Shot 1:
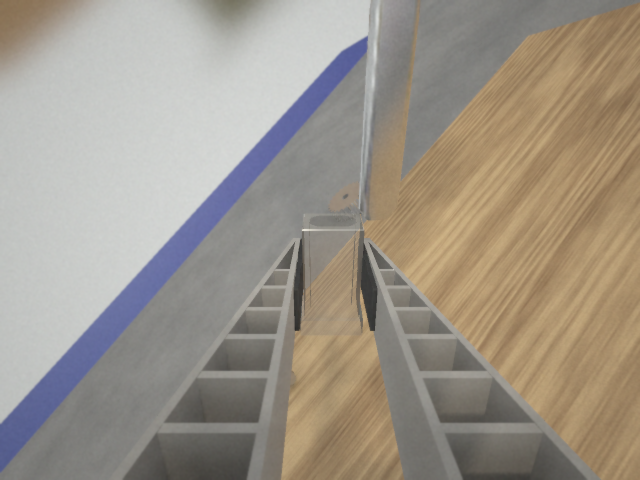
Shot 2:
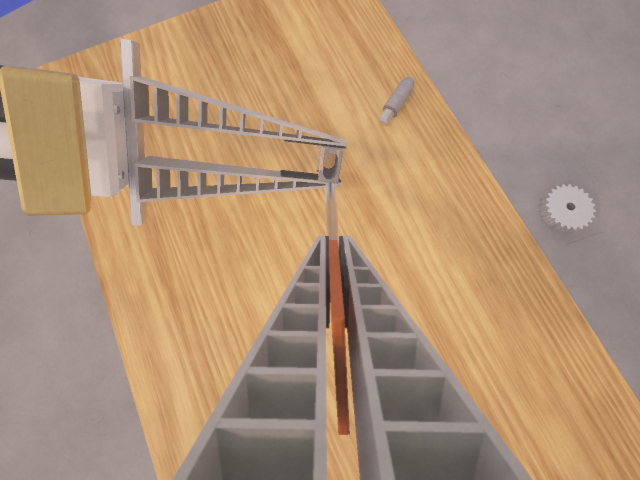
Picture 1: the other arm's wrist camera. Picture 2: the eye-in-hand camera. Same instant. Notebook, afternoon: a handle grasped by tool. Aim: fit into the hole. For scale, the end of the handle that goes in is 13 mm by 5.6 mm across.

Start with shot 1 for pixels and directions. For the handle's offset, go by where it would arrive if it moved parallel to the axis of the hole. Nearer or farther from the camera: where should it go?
nearer
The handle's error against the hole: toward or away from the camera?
Away
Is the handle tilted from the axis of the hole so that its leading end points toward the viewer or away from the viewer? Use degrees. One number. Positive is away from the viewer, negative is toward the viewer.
0
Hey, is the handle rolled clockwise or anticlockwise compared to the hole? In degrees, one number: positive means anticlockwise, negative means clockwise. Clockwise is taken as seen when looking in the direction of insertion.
11
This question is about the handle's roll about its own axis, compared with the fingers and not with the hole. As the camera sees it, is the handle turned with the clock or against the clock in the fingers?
against
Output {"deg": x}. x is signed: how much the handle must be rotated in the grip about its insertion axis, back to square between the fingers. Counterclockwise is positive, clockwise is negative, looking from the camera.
{"deg": -4}
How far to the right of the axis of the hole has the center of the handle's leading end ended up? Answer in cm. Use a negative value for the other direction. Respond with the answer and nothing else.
1.4
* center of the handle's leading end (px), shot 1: [377, 217]
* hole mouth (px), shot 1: [332, 220]
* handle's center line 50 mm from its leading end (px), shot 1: [391, 46]
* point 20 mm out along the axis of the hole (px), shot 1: [333, 160]
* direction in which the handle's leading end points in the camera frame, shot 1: [0.00, 0.87, 0.49]
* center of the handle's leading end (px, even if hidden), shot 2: [330, 191]
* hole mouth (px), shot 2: [330, 166]
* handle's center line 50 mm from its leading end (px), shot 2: [331, 217]
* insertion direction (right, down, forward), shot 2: [0.01, -0.37, 0.93]
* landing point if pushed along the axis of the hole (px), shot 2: [330, 191]
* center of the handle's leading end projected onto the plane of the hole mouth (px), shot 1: [376, 218]
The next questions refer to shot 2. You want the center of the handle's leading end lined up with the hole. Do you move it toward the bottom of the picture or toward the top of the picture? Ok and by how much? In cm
up, 1.5 cm
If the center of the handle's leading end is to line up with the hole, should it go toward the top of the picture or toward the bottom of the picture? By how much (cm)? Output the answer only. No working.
up, 1.5 cm
